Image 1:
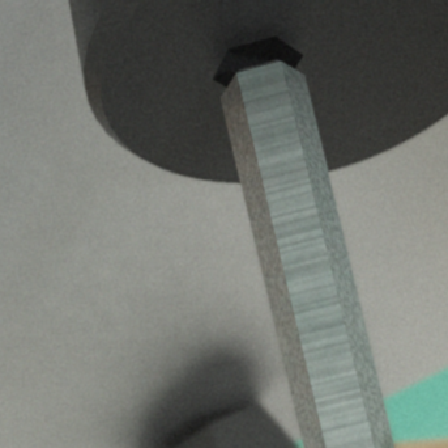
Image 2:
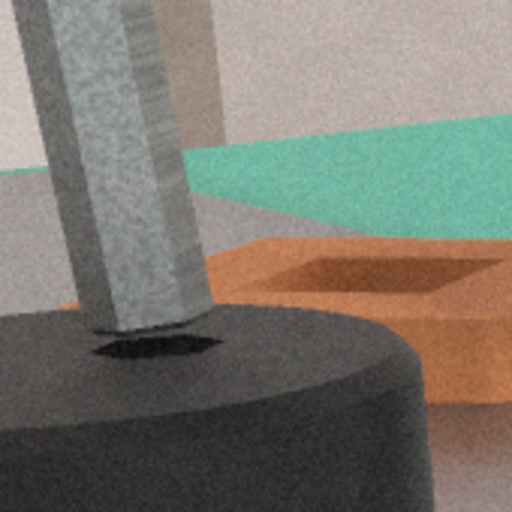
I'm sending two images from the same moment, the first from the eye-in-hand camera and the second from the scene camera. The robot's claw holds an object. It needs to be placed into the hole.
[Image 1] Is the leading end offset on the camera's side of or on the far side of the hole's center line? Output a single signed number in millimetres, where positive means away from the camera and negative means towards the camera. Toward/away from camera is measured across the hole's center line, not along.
0
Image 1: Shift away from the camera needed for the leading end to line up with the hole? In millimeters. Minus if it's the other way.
0
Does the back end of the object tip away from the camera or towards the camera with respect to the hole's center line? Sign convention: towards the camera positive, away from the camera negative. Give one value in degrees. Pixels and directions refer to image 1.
-5
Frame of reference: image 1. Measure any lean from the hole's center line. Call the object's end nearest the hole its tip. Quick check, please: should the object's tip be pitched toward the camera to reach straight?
No
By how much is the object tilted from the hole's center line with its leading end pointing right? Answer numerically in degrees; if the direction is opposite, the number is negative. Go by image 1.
-1
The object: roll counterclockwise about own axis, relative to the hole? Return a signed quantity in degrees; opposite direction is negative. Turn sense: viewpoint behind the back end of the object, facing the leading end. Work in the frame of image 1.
-2
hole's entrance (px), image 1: (257, 67)
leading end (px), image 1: (261, 81)
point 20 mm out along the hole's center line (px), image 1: (295, 238)
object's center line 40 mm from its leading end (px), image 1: (347, 439)
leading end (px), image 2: (151, 325)
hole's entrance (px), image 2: (157, 346)
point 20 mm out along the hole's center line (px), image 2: (123, 72)
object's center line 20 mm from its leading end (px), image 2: (92, 52)
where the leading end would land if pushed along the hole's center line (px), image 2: (154, 346)
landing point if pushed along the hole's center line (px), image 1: (258, 68)
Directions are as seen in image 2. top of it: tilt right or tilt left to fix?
right
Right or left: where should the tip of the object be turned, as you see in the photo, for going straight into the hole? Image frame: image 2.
left
